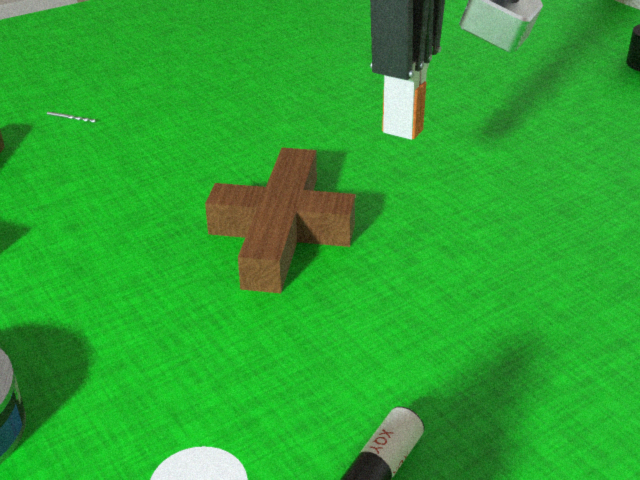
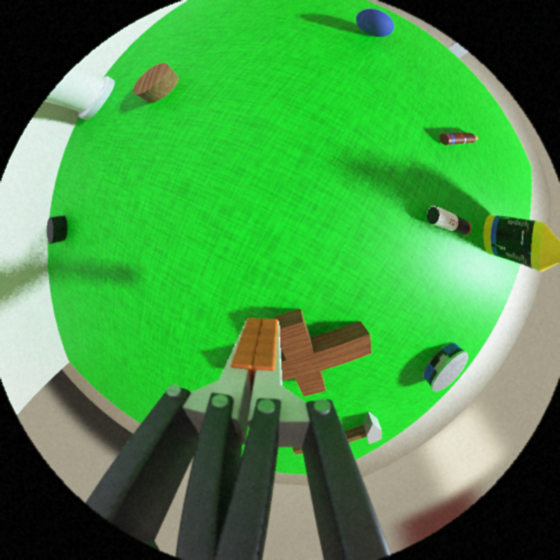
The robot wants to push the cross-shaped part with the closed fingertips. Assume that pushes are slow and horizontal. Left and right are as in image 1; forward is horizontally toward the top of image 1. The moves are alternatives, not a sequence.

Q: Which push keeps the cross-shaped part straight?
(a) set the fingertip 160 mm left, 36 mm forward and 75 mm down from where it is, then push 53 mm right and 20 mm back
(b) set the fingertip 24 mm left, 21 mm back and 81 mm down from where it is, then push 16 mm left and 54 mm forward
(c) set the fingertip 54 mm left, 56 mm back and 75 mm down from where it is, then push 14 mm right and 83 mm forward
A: (a)

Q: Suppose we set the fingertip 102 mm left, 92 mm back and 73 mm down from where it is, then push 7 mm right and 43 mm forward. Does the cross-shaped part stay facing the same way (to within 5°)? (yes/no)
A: yes

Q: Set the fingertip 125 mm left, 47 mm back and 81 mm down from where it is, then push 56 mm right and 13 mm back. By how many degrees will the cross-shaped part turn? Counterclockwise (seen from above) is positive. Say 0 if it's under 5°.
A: 34

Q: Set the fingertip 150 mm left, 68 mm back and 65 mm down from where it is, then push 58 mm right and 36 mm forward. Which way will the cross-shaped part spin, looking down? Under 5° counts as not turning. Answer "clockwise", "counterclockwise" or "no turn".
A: counterclockwise

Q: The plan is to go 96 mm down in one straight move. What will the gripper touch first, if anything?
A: The table

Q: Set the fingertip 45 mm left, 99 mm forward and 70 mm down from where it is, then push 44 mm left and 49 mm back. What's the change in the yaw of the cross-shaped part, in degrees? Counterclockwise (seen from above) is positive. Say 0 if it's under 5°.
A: 15

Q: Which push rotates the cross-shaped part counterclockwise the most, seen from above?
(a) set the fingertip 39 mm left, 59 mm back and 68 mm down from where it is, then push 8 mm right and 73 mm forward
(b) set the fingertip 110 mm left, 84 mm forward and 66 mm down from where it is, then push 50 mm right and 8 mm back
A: (a)
